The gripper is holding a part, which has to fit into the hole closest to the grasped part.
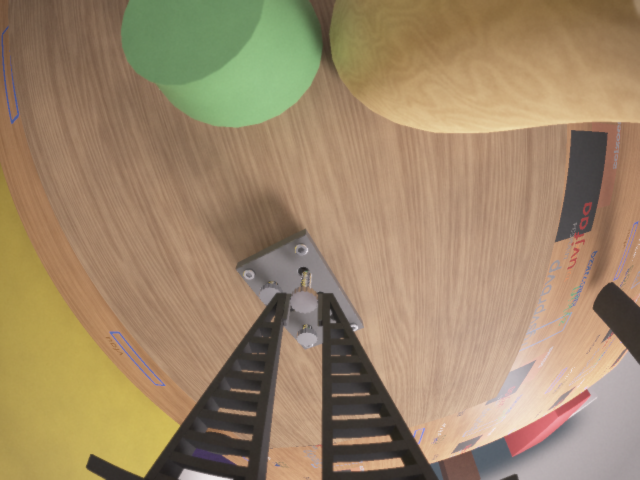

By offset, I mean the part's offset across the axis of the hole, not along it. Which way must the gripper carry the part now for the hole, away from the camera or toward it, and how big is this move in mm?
Away from the camera, 1.2 mm.
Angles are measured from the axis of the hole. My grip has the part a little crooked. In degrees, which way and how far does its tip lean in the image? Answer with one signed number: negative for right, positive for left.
-4°
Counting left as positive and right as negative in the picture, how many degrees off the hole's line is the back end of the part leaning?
4°
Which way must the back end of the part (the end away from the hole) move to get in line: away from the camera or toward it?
Away from the camera
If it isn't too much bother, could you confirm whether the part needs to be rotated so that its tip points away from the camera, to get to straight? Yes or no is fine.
No
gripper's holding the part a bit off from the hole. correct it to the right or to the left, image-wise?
to the left
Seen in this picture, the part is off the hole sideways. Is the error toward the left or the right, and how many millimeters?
Toward the right, 1.8 mm
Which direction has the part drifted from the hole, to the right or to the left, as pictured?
It has drifted to the right.
